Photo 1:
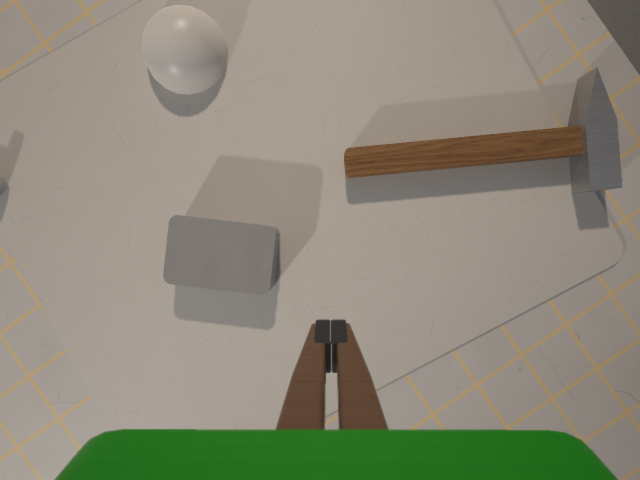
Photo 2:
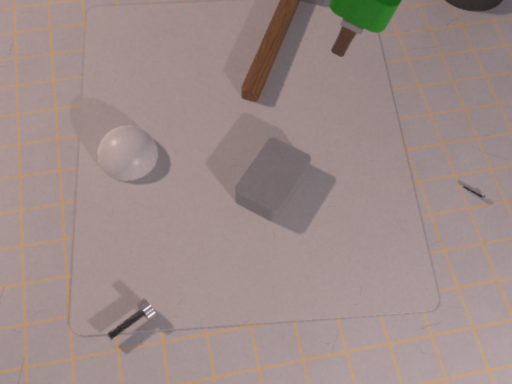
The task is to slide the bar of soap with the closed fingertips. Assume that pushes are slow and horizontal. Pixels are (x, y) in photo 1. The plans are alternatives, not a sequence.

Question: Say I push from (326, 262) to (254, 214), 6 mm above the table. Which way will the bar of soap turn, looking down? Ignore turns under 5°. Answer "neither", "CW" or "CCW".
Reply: CCW

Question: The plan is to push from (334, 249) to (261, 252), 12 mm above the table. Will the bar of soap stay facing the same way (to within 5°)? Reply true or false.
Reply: true

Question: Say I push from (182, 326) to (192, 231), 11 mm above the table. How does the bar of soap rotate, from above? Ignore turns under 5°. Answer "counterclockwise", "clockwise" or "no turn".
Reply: clockwise

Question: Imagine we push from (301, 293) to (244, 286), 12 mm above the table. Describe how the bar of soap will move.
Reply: It slides, and turns clockwise by about 20° (seen from above).

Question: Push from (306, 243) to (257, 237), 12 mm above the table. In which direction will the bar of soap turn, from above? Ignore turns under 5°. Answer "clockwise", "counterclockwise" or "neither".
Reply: counterclockwise

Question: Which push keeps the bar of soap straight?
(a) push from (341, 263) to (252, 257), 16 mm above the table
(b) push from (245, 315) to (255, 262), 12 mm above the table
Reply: (a)

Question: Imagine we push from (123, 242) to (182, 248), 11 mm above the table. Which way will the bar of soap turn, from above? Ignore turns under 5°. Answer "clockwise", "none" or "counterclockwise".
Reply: none
